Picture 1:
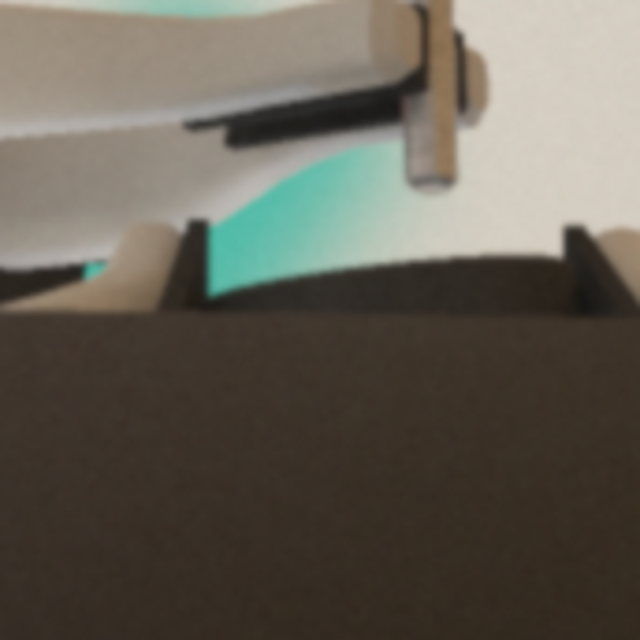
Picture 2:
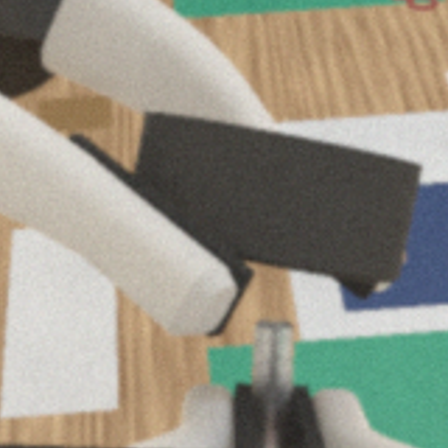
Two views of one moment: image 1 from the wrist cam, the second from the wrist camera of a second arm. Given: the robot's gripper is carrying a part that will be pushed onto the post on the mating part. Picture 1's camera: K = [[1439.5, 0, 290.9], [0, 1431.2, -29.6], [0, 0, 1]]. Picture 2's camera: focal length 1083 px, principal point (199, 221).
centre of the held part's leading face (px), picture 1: (383, 282)
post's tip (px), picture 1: (431, 190)
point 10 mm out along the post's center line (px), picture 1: (434, 285)
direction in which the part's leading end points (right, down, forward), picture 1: [-0.10, -0.94, 0.31]
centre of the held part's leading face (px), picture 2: (259, 254)
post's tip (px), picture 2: (274, 319)
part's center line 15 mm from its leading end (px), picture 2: (281, 146)
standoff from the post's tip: 10 mm
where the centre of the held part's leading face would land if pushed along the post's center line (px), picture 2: (257, 324)
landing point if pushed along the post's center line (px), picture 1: (383, 190)

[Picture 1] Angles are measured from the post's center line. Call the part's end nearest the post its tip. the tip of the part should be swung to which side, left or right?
right

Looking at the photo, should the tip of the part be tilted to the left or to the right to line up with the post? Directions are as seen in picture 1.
To the right.

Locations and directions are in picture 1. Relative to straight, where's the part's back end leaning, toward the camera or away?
It's leaning away from the camera.

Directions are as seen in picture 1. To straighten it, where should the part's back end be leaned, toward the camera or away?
It should be leaned toward the camera.

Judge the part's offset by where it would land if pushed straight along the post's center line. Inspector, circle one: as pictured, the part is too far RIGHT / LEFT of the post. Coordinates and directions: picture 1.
Left
